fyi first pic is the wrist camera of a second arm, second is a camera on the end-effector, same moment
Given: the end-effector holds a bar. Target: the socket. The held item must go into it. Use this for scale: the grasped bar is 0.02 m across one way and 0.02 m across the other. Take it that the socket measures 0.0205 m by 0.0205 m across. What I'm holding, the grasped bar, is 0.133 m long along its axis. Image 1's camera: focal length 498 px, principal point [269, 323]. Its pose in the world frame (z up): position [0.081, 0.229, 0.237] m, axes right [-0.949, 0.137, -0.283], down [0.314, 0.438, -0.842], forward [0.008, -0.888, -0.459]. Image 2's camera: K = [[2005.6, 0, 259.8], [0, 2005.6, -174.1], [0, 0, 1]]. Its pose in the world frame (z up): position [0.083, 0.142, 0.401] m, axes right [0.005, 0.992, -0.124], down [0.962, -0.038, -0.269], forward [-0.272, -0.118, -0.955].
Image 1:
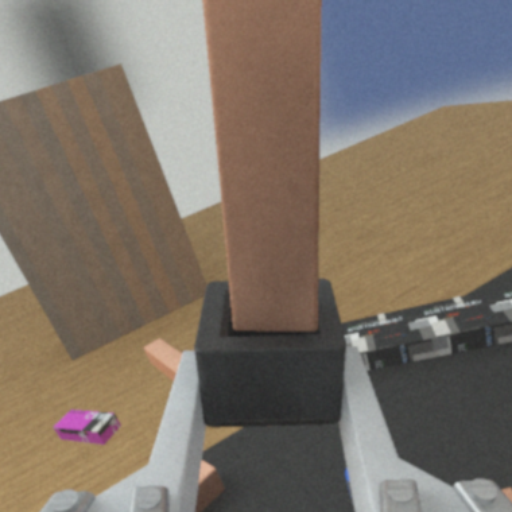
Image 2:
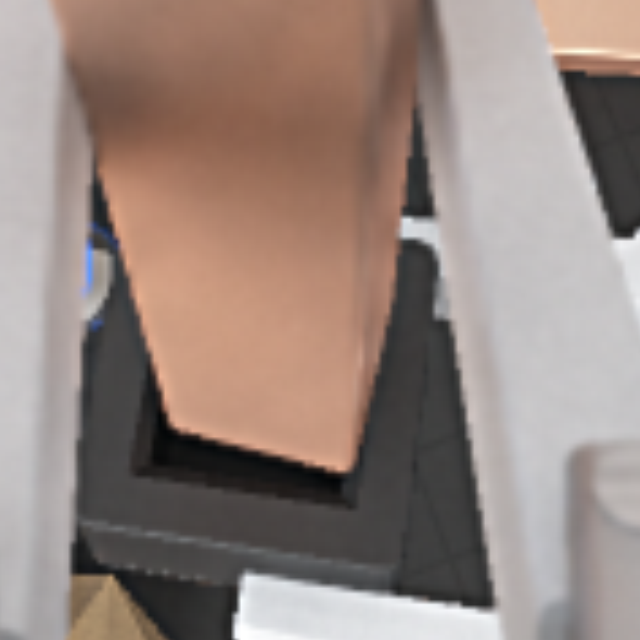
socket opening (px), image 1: [269, 310]
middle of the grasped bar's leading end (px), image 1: [277, 308]
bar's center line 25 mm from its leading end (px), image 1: [274, 212]
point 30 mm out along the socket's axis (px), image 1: [266, 194]
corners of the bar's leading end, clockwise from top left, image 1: [243, 289], [317, 289], [317, 331], [232, 330]
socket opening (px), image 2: [259, 377]
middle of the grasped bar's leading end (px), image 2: [282, 356]
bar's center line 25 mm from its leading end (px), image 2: [277, 289]
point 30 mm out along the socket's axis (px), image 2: [250, 292]
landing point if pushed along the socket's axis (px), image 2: [282, 360]
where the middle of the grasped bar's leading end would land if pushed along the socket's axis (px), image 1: [277, 314]

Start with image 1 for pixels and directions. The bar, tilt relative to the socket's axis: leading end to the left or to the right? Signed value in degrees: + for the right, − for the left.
1.1

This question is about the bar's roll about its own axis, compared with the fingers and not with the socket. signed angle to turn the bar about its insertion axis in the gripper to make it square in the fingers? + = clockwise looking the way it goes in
-17.1°

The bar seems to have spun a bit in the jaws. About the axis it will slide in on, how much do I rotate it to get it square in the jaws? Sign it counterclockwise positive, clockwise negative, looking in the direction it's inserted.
17.1°

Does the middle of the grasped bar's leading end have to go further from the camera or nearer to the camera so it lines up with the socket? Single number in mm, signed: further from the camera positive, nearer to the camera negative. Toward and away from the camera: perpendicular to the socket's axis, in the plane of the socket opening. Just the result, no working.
2.2

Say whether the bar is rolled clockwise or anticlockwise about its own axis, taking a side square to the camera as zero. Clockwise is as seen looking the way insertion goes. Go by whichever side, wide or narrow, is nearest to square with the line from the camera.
clockwise

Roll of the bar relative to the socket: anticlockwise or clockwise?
clockwise

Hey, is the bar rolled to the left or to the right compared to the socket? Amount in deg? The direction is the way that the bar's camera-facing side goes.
5.6° left

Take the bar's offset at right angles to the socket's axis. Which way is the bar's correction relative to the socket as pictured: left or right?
Left

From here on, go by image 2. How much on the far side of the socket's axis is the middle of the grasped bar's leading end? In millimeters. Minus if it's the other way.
1.6

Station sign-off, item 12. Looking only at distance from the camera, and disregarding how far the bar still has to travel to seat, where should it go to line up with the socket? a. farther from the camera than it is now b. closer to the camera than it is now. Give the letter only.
b
